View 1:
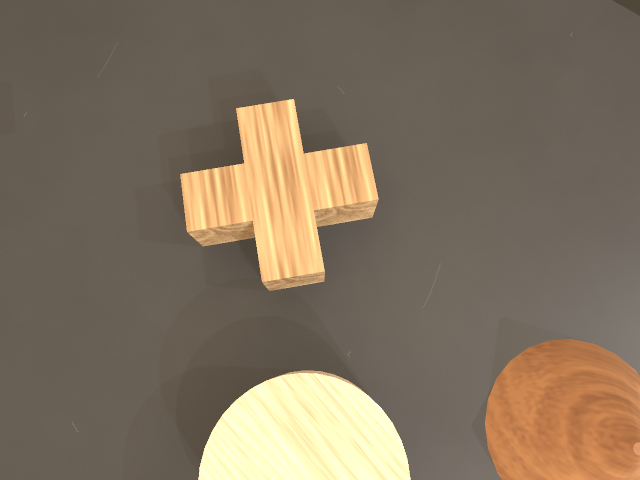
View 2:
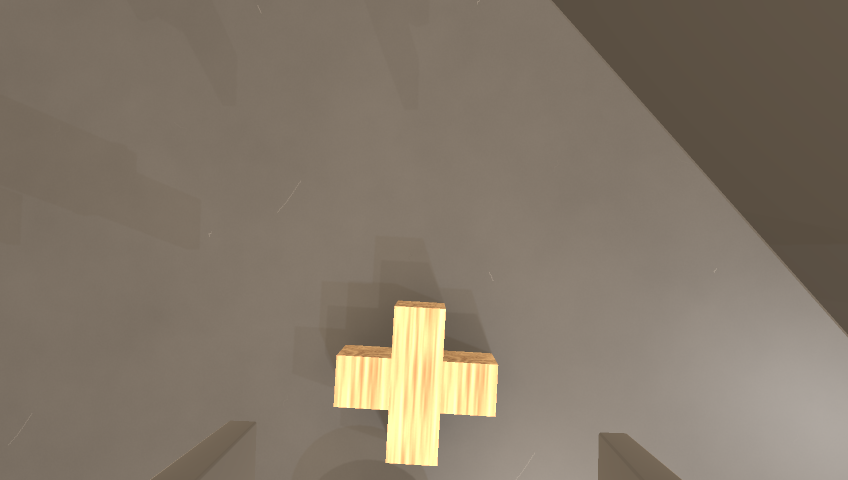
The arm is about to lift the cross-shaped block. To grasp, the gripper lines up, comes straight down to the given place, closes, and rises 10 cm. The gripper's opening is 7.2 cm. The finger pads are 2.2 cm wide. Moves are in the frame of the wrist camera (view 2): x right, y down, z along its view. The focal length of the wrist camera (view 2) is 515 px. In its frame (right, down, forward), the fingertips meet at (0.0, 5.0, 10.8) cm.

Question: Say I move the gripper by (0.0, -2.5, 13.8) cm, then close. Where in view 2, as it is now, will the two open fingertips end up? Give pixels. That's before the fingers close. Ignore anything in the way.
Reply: (350, 291) and (500, 295)

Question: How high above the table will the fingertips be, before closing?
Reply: 1.1 cm

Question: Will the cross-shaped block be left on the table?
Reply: No.

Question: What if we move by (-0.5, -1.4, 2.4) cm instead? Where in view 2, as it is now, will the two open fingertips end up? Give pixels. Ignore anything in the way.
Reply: (267, 377) and (548, 385)

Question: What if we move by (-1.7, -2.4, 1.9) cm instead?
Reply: (212, 340) and (501, 349)
